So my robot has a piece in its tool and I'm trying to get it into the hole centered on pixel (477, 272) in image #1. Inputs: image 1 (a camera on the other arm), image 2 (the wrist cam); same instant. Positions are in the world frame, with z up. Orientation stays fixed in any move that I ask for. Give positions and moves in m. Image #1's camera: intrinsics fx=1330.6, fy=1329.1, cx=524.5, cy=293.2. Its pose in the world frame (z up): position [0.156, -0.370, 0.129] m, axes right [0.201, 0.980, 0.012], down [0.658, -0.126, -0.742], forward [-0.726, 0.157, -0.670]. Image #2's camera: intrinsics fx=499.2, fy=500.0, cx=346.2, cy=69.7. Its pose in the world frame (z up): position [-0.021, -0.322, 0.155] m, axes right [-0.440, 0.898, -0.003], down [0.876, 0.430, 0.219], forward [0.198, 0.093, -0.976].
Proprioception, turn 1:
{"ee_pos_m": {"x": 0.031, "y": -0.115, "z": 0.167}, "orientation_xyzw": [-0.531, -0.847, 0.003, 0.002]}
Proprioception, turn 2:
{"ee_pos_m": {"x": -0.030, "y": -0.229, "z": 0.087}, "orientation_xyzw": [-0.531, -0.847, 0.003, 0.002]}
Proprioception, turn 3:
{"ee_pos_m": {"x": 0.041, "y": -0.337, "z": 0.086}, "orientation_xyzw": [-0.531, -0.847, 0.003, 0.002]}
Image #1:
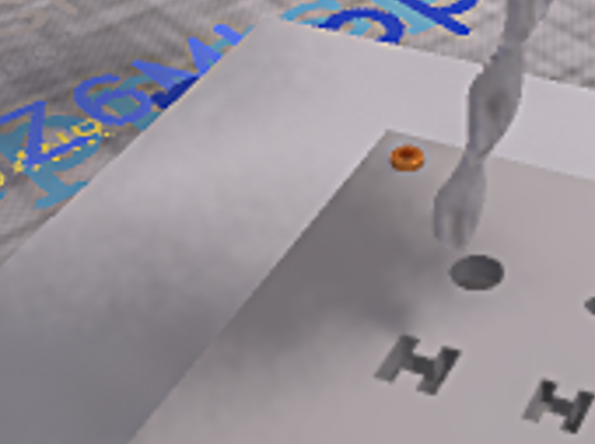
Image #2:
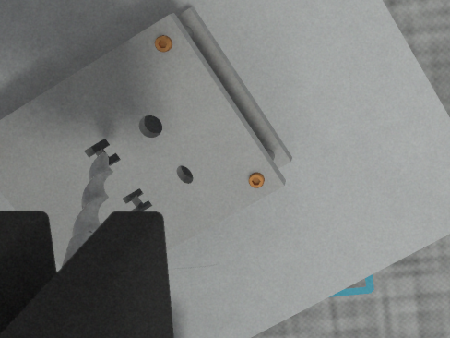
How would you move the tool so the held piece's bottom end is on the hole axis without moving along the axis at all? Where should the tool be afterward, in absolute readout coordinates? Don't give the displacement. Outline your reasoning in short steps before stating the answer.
Now at {"x": 0.041, "y": -0.337, "z": 0.086}
Move by {"x": -0.008, "y": 0.004, "z": 0.000}
x: 0.041 - 0.008 = 0.033
y: -0.337 + 0.004 = -0.333
z: 0.086 + 0.000 = 0.086
Answer: {"x": 0.033, "y": -0.333, "z": 0.086}
